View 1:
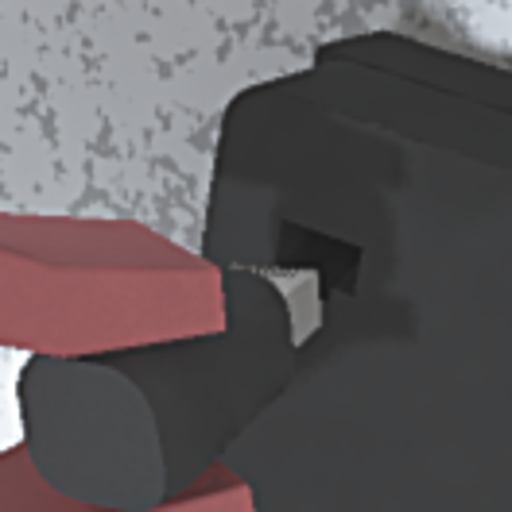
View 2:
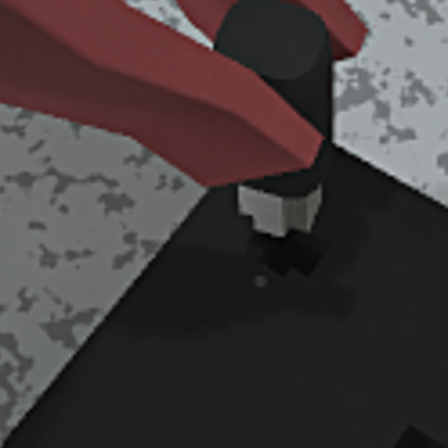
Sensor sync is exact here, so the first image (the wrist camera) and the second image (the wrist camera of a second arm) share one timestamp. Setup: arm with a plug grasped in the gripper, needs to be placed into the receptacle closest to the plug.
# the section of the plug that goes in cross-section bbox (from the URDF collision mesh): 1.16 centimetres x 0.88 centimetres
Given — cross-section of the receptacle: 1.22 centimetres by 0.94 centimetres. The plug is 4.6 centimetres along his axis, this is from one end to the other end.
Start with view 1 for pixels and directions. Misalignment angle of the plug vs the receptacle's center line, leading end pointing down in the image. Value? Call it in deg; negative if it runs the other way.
3.1

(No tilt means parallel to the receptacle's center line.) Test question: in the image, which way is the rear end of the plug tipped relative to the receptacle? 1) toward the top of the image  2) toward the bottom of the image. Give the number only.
1

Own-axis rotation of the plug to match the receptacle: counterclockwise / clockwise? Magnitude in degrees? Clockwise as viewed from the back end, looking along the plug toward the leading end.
15.2° clockwise

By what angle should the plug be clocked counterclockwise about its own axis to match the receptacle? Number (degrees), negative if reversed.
-15.2
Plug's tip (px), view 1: [277, 293]
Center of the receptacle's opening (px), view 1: [317, 257]
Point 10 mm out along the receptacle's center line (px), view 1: [290, 279]
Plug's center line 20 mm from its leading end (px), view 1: [209, 343]
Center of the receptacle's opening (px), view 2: [290, 243]
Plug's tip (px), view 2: [281, 206]
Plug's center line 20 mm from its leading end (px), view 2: [276, 138]
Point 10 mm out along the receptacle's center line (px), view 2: [286, 215]
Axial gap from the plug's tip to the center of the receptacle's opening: 13.9 mm
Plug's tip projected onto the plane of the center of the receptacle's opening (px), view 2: [286, 245]
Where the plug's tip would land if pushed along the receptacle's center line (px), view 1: [315, 261]

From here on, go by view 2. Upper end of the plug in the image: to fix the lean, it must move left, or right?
left

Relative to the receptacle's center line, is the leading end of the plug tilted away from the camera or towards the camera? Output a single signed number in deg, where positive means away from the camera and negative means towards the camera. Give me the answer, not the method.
-2.4
